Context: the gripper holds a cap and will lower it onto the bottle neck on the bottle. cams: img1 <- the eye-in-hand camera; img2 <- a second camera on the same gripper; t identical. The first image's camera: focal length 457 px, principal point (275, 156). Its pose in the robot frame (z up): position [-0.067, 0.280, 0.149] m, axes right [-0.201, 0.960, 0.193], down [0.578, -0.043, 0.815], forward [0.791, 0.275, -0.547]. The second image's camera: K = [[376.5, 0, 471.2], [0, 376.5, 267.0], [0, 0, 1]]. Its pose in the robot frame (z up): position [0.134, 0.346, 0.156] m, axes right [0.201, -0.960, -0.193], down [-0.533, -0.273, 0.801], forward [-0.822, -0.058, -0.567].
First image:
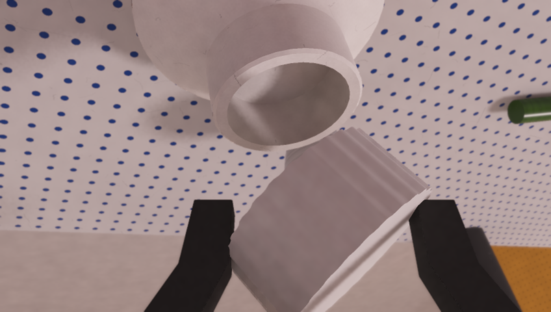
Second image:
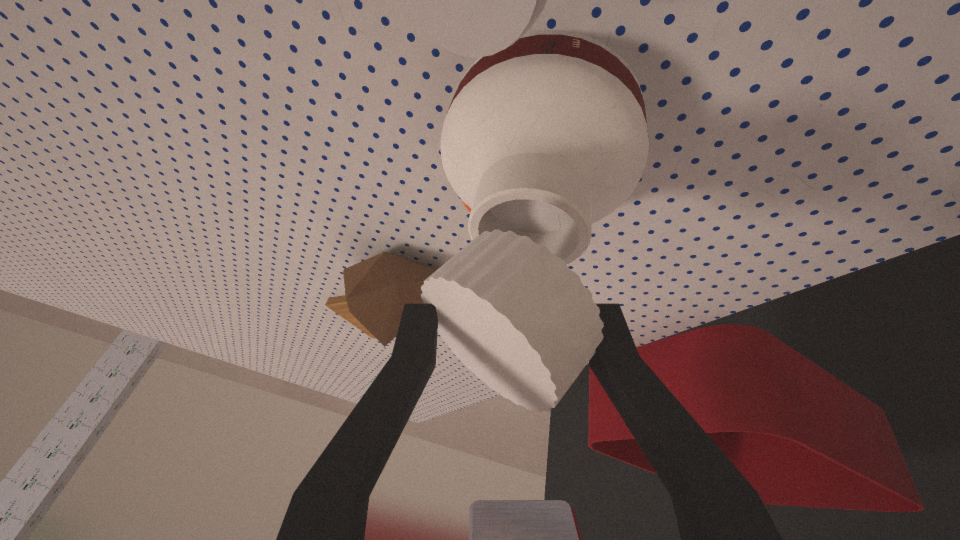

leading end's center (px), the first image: (299, 201)
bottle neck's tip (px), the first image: (289, 108)
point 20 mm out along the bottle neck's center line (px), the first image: (304, 164)
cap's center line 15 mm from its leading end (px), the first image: (339, 240)
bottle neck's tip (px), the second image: (527, 236)
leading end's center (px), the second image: (529, 296)
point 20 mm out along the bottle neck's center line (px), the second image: (520, 280)
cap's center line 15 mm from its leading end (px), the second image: (499, 328)
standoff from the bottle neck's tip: 28.4 mm
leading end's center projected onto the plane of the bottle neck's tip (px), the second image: (537, 229)
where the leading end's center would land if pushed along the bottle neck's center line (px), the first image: (278, 119)
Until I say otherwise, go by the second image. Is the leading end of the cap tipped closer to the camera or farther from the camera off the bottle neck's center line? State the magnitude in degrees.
4 degrees farther
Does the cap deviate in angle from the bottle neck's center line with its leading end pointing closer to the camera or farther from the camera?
farther
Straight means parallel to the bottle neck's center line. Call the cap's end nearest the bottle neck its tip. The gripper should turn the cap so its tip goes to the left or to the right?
So the tip goes to the left.
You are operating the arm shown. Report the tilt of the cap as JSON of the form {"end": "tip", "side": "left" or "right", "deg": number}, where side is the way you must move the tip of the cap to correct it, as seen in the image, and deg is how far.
{"end": "tip", "side": "left", "deg": 30}
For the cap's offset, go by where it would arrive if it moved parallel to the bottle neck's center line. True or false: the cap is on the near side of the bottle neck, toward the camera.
True
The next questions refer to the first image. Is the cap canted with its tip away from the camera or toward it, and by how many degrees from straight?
Tip toward the camera, 8°
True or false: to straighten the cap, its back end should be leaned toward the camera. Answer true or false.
true
